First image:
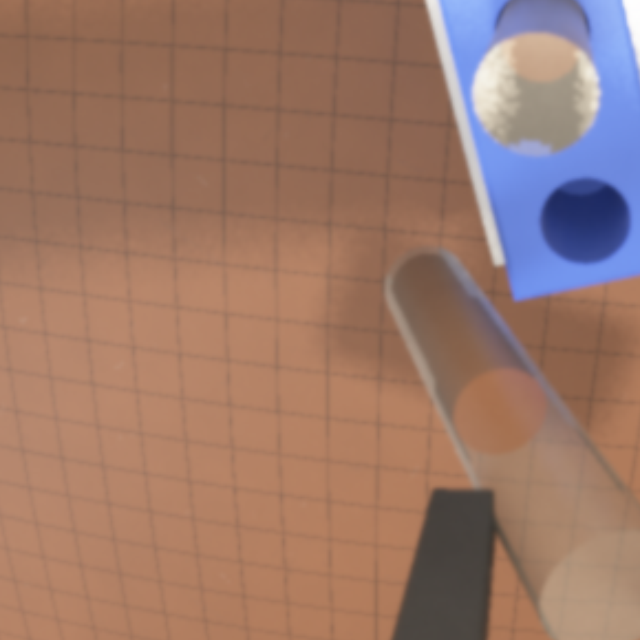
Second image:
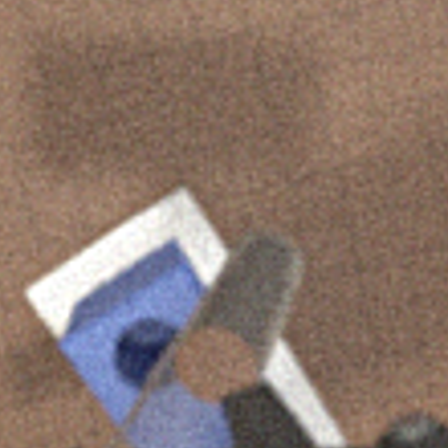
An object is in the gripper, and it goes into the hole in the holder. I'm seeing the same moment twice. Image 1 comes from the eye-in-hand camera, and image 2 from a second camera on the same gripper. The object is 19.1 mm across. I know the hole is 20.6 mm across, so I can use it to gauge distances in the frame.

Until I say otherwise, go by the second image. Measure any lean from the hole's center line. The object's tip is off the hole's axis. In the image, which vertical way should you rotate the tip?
Down
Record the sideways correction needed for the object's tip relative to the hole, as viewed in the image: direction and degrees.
Left, 16°
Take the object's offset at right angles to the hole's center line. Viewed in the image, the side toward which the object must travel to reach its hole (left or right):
Left
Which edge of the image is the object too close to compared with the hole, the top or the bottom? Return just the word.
top
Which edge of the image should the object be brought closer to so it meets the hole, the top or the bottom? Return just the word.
bottom
